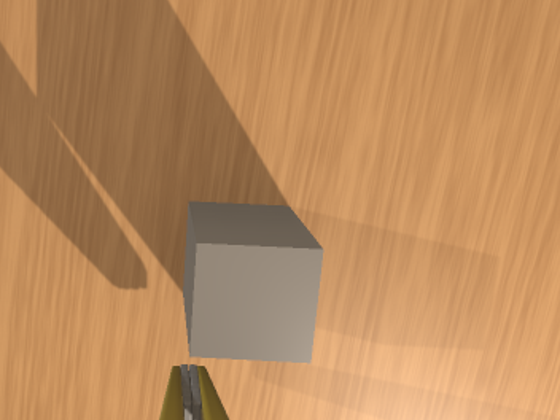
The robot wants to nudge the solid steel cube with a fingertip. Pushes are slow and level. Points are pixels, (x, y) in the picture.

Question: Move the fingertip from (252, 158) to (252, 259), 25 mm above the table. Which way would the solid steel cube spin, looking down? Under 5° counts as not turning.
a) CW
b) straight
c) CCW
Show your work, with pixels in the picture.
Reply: In the picture, it goes mostly down.
The center of mass is at (243, 274). Projected to the push's height, it's at (250, 293).
The push's line passes through the center of mass.
Pushing down, through the center of mass, slides it with almost no turn.
Answer: b
